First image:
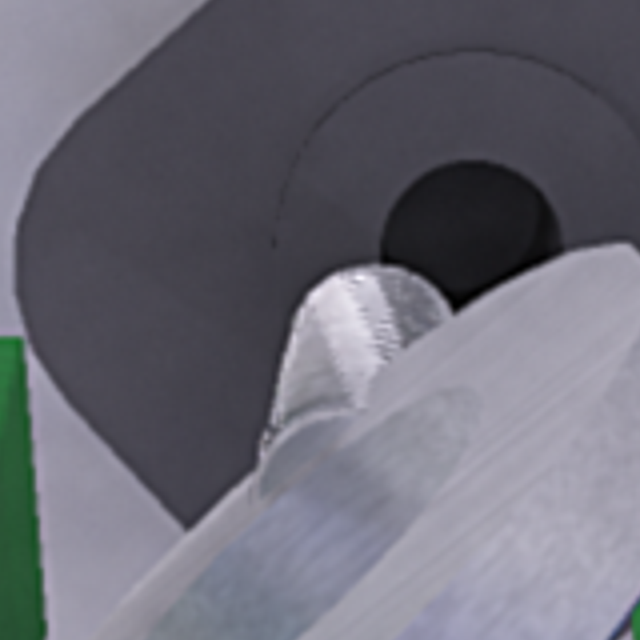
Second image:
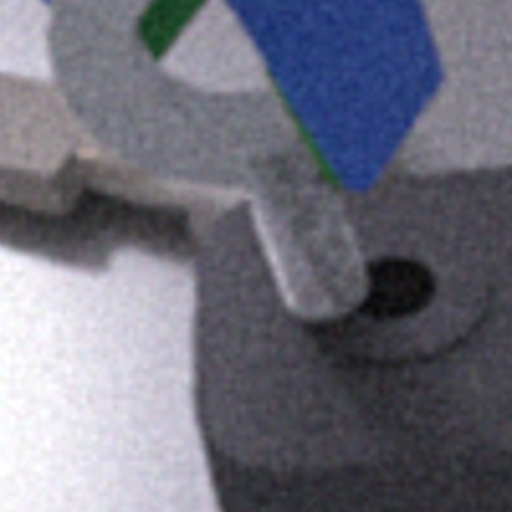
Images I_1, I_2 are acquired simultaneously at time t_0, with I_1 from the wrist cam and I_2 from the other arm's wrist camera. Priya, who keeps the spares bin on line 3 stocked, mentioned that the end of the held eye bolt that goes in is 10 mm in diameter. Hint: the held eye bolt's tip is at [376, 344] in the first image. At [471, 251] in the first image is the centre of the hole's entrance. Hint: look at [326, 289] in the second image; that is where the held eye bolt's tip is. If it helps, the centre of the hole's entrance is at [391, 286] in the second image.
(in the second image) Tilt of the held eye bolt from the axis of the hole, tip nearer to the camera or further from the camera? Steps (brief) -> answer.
If it were straight, the held eye bolt would be seen about 46° from end-on
It's seen about 45° from end-on
Its rear end leans 46 - 45 = 1° nearer to the camera, so its tip points further from the camera
So: further
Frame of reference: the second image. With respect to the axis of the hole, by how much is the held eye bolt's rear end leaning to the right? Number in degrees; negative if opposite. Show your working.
Tip at [326, 289]
30 mm back along its center line: [260, 101]
If it were straight, that would be at [291, 88]
The difference has a component of 33.0 px to the left
At about 9.13 px/mm, that's 33.0 / 9.13 = 3.6 mm
Its rear end leans asin(3.6 / 30) = 7° that way, so its tip points to the right
So: -7
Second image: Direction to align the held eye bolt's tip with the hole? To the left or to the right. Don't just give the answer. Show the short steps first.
Tip at [326, 289], hole at [391, 286]
Gap along the axis ≈ 1.0 mm
Pushed straight in, it lands at [327, 295]
Its miss has a component of 64.4 px to the left
Scale that way ≈ 8.48 px/mm
Offset = 64.4 / 8.48 = 7.6 mm
So: right
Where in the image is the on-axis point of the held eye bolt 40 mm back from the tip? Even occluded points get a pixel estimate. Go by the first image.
[333, 611]
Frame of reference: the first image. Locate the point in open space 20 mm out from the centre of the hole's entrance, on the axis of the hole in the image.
[492, 309]
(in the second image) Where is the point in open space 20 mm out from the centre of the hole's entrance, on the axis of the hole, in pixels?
[372, 156]
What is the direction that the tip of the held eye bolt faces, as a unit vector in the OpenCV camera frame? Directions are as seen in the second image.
[0.30, 0.81, 0.50]
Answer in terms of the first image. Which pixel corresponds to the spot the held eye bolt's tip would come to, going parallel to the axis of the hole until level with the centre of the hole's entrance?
[376, 341]
